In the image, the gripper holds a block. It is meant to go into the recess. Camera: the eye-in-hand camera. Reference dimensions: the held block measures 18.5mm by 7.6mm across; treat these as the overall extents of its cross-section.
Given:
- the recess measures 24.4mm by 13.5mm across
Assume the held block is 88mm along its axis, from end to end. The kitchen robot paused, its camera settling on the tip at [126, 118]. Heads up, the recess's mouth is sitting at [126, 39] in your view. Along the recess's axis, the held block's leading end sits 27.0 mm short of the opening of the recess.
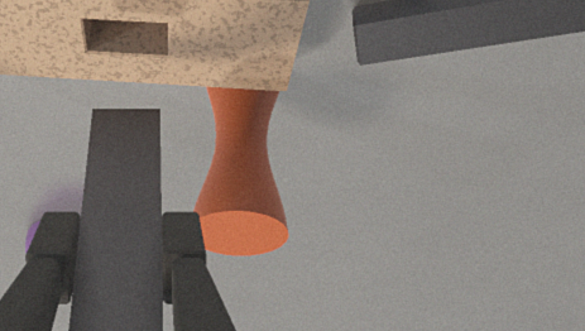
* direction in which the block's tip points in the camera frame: [0.00, -0.71, 0.71]
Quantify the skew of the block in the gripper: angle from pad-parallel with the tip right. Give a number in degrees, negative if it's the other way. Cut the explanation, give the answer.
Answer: 0
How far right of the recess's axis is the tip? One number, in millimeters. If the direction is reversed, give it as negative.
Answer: 3
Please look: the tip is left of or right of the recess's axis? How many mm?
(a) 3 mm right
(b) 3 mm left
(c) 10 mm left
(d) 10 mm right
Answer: a
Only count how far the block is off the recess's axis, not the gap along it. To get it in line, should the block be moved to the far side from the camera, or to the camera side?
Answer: To the camera side, 1 mm.
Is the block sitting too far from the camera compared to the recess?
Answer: Yes
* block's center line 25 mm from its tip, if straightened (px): [117, 196]
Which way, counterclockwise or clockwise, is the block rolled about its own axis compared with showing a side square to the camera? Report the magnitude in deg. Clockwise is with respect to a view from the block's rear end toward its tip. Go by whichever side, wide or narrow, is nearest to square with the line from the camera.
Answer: 4 degrees counterclockwise
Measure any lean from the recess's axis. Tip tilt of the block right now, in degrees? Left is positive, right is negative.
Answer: +2°
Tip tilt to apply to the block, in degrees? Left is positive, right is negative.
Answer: -2°
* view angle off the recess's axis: 48 degrees
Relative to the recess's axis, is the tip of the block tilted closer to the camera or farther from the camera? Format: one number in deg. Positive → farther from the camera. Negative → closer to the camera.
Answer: 20
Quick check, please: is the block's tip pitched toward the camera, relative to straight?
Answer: No
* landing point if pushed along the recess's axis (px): [135, 42]
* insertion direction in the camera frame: [0.08, -0.90, 0.42]
